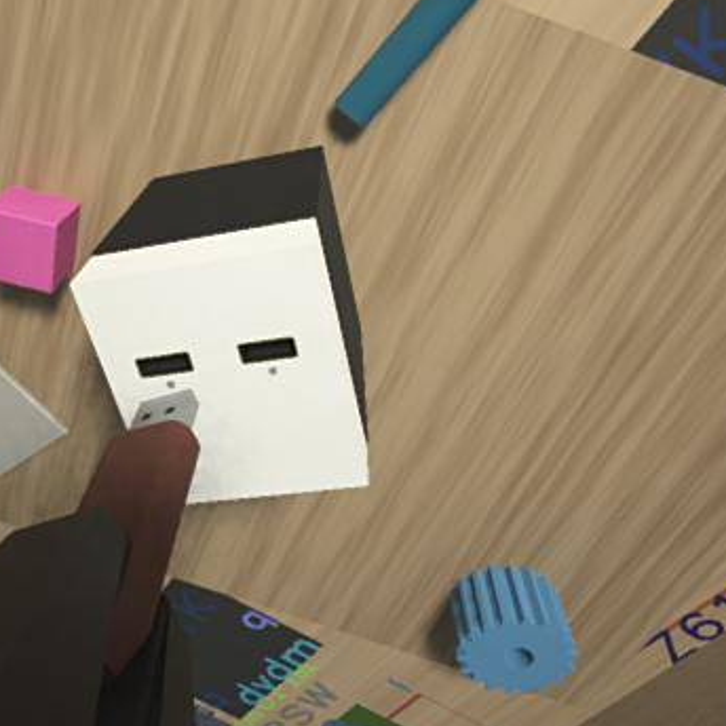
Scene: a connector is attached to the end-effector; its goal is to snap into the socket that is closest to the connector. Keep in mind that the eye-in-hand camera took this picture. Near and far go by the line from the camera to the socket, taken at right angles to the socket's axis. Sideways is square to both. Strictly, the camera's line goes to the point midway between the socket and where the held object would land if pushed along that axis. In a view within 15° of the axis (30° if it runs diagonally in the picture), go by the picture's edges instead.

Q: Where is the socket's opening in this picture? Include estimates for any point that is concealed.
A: (164, 365)
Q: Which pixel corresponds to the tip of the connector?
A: (170, 402)
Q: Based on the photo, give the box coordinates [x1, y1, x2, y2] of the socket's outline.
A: [135, 352, 193, 377]
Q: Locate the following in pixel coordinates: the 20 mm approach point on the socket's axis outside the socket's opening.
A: (137, 428)
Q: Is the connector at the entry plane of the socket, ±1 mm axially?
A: No
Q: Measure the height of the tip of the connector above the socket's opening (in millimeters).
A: 11.7 mm
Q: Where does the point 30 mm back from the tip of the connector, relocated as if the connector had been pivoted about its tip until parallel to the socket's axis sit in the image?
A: (124, 527)
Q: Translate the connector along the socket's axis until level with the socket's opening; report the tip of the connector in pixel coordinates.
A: (183, 367)
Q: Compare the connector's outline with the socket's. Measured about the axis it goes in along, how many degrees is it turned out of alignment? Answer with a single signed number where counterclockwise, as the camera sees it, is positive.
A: +9 degrees
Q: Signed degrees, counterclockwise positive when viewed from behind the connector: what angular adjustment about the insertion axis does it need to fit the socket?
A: -9
